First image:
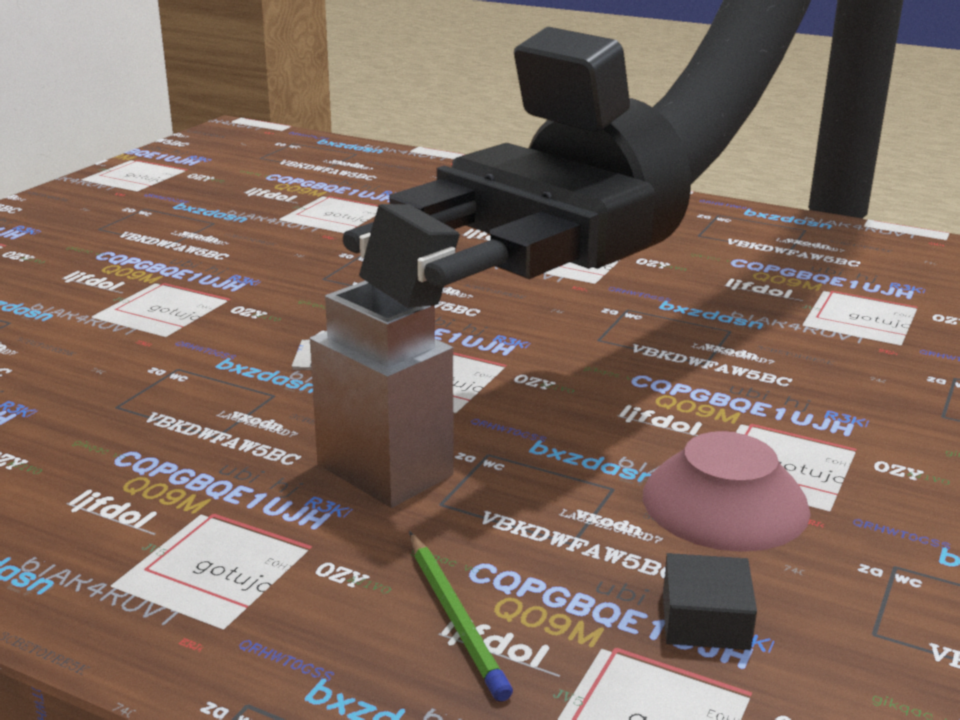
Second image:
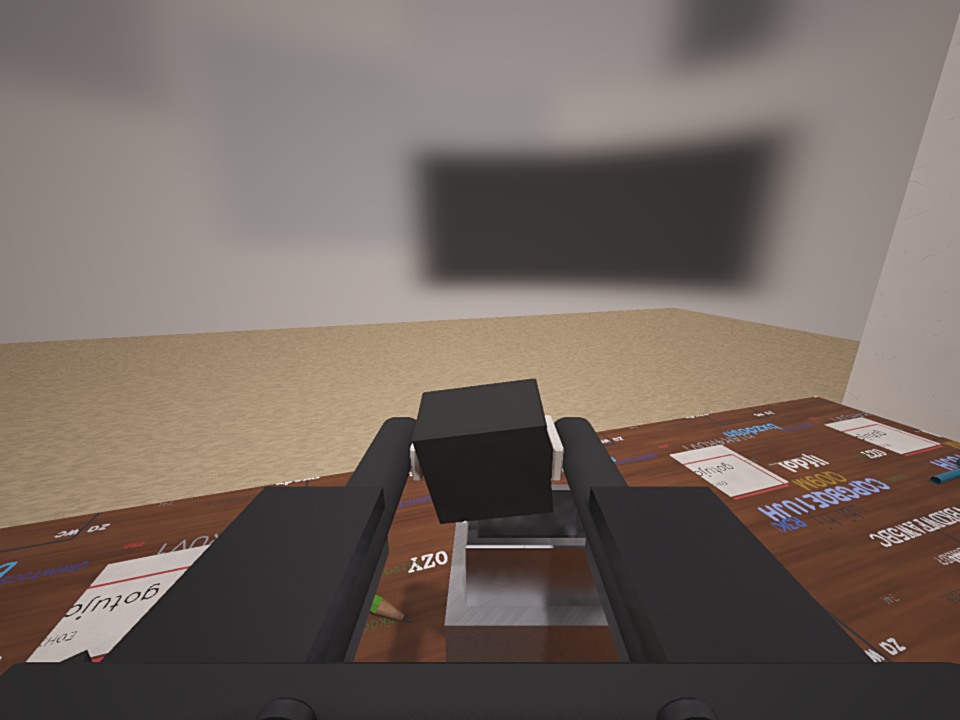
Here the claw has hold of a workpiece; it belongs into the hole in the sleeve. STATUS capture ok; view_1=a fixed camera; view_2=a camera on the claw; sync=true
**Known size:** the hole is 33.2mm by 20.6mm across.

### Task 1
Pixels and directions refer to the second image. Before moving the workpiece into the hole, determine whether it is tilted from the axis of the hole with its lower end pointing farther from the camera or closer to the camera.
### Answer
Farther

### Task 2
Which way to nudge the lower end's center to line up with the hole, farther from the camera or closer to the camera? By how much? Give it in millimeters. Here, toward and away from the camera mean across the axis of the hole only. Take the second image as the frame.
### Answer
Farther, 1.4 mm

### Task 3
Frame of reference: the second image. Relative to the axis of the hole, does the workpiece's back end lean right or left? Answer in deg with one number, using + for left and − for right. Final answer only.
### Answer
7

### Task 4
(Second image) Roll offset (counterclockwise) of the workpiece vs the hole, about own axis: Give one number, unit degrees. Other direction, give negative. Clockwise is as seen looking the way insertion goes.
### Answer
0

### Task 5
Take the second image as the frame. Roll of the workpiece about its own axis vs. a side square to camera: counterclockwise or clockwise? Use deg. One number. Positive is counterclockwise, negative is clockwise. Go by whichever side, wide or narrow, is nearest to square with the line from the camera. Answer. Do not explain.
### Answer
-7
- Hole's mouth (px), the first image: (379, 299)
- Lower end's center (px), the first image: (398, 291)
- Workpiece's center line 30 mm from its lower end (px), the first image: (417, 224)
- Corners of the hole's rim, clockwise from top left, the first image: (335, 295), (371, 281), (424, 303), (387, 318)
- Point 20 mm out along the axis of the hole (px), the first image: (377, 255)
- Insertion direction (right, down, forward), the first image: [-0.01, 0.89, 0.46]
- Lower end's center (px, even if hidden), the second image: (495, 492)
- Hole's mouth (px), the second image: (533, 511)
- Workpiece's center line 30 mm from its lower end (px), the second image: (479, 413)
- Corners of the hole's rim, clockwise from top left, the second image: (479, 489), (580, 489), (599, 537), (477, 537)
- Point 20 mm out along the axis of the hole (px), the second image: (536, 452)
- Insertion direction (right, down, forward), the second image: [0.00, 0.96, 0.28]
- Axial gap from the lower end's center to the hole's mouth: 7.0 mm
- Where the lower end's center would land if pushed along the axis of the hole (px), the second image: (495, 512)
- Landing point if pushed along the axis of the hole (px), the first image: (398, 307)
